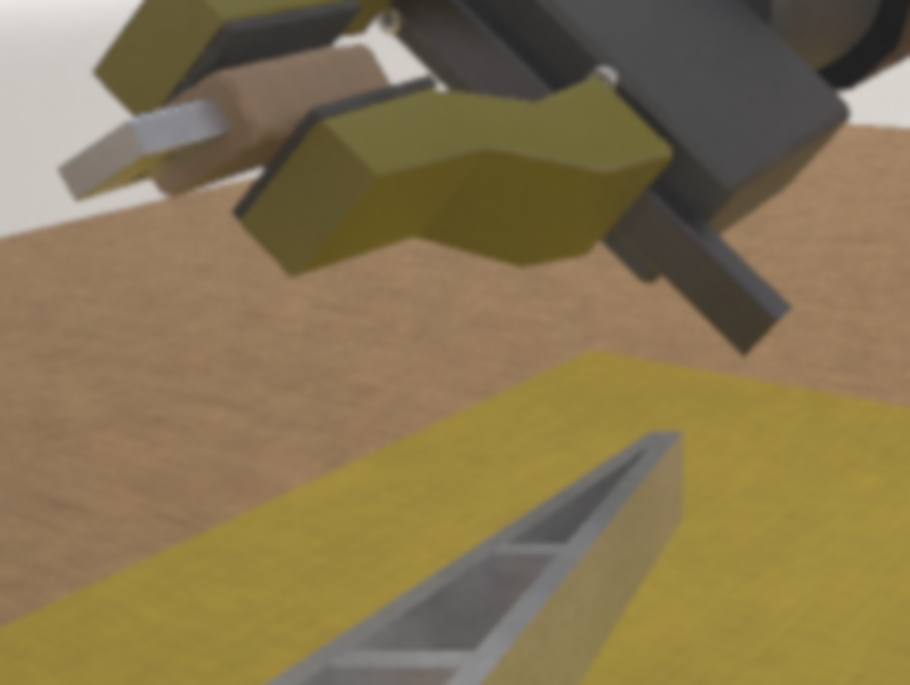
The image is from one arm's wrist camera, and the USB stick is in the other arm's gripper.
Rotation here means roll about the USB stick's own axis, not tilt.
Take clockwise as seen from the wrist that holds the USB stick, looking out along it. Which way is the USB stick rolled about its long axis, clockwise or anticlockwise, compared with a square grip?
Anticlockwise
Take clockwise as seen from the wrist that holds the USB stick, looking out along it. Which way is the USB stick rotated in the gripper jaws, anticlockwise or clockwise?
Anticlockwise
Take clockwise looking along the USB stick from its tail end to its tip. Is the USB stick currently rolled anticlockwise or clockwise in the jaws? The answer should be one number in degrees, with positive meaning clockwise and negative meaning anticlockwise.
-17
